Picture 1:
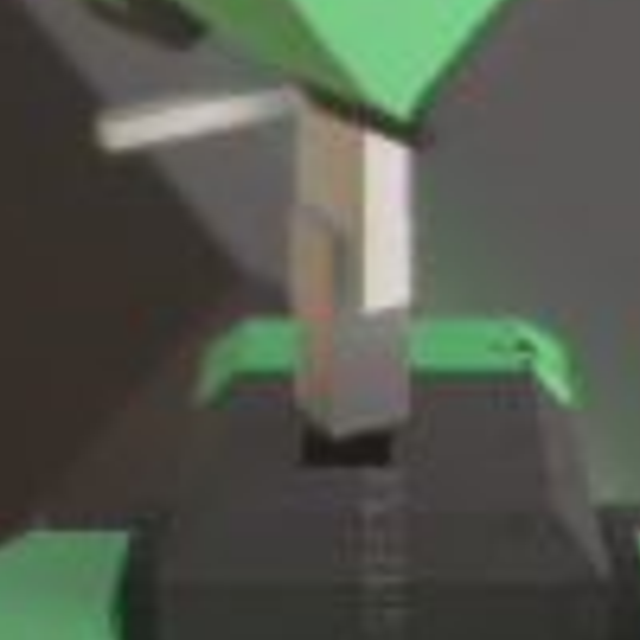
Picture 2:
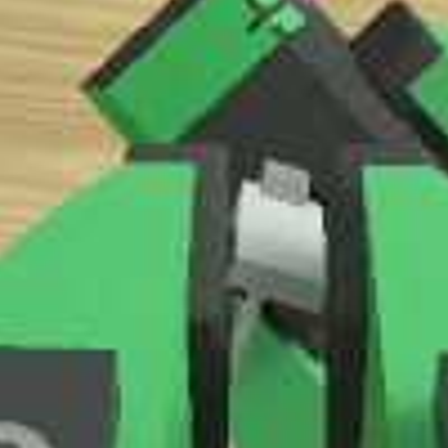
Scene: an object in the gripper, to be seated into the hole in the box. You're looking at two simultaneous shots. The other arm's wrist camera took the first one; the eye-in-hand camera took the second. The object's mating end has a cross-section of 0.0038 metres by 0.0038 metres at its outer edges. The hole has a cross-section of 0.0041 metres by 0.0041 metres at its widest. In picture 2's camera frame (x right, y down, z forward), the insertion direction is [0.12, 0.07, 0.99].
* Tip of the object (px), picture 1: (351, 409)
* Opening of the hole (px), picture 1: (345, 448)
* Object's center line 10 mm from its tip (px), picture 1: (350, 209)
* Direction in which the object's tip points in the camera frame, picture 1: [0.00, 0.88, 0.47]
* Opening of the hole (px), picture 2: (294, 203)
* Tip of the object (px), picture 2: (279, 186)
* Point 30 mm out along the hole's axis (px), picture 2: (231, 242)
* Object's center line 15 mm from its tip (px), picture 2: (278, 230)
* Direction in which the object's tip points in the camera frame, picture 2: [-0.02, -0.07, 1.00]
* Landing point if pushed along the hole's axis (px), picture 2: (280, 185)
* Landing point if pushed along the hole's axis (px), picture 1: (351, 432)

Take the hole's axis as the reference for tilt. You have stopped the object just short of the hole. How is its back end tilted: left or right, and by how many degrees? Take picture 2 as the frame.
Right, 8°

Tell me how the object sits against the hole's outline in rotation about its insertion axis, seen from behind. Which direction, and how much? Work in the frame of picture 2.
Counterclockwise, 27 degrees

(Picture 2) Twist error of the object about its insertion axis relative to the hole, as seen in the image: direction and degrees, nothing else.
counterclockwise 27°

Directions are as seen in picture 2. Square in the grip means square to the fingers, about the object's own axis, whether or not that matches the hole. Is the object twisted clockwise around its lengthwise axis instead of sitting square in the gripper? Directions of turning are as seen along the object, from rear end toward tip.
Yes

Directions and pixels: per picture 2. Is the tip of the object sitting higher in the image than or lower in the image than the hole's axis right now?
Higher

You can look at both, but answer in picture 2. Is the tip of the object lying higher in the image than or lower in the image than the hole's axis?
Higher

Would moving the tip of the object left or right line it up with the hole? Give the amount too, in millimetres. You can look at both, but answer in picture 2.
Right, 1.1 mm

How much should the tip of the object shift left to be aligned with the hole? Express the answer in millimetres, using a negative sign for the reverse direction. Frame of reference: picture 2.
-1.1

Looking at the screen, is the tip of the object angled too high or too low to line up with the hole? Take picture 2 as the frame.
Too high

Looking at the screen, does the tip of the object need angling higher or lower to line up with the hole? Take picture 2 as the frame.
Lower

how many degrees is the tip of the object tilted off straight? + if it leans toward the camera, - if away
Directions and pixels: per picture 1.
-11°

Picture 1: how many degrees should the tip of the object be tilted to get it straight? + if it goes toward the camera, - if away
+11°
